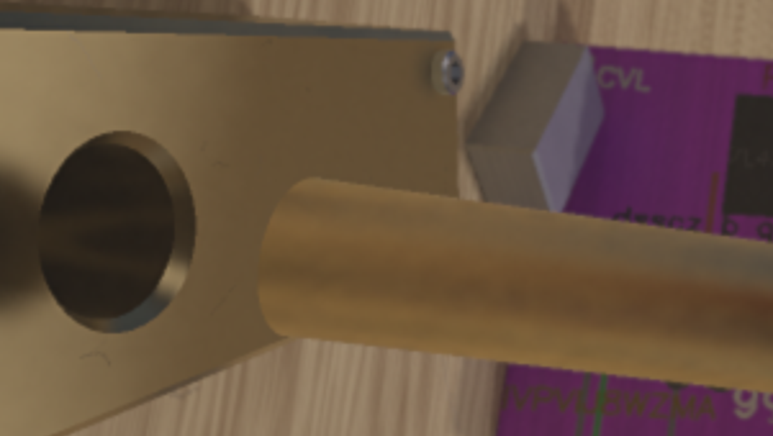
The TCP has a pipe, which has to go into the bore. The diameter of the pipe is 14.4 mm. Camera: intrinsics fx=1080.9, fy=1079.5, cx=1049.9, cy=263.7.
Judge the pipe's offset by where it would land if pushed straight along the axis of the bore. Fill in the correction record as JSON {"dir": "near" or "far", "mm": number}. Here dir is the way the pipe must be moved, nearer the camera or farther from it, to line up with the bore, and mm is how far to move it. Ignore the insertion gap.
{"dir": "near", "mm": 2.7}

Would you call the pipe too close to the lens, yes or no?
No

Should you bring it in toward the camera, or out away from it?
In toward the camera

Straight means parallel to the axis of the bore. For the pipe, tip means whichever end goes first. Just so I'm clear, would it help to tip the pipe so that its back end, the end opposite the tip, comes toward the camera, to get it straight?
Yes

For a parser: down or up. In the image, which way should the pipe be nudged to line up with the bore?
up

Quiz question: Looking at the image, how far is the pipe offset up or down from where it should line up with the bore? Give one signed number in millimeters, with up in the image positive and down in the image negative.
-1.2 mm

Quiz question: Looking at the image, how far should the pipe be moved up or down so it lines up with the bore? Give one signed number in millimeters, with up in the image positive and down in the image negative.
+1.2 mm

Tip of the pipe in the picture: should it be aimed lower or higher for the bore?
lower
